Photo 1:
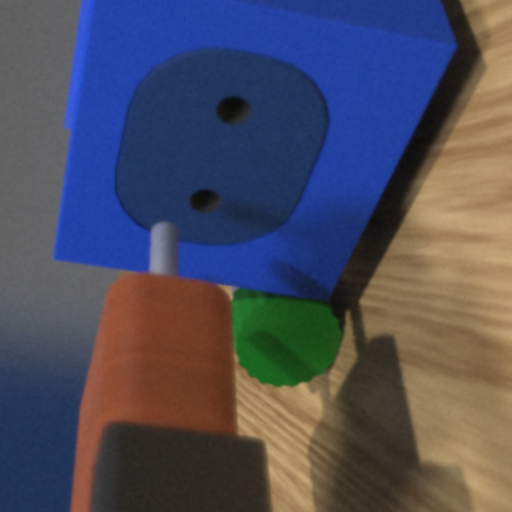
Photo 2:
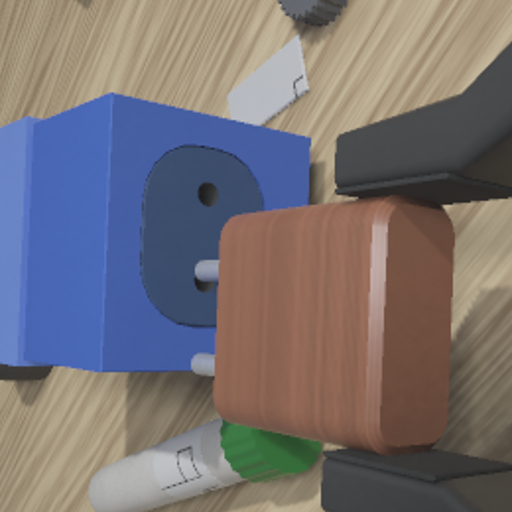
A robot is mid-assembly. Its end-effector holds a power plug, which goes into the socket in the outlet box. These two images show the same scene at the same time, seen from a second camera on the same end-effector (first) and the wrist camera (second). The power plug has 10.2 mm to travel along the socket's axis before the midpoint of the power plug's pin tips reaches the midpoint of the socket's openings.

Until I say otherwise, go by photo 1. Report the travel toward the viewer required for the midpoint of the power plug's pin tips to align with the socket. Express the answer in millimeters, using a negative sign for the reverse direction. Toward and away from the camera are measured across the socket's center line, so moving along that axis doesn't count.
16
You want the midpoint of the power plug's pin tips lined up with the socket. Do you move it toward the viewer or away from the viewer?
Toward
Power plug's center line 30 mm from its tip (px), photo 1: [148, 419]
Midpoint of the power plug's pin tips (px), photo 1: [153, 270]
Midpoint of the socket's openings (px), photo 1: [218, 157]
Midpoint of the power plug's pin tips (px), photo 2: [200, 317]
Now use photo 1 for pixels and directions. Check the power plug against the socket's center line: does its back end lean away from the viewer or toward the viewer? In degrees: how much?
Toward, 0.1°
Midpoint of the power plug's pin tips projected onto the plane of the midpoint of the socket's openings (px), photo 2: [175, 316]
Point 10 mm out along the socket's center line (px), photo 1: [220, 199]
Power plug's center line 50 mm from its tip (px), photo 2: [371, 324]
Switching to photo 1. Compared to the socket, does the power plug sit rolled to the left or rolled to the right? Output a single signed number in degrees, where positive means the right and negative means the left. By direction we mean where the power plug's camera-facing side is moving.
0.2
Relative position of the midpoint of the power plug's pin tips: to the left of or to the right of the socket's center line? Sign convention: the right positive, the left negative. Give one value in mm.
-11
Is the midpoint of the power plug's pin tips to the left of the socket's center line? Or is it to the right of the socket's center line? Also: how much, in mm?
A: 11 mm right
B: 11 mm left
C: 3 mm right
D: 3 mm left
B
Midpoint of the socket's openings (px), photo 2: [206, 237]
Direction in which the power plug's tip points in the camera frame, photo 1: [0.00, -0.75, 0.67]
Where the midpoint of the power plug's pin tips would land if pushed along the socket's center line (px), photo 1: [155, 228]
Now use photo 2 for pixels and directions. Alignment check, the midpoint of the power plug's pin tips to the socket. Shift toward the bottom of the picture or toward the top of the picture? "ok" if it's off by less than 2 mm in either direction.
Up
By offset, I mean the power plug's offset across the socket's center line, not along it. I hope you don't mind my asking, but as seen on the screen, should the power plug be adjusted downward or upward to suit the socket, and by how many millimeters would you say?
Upward, 17 mm
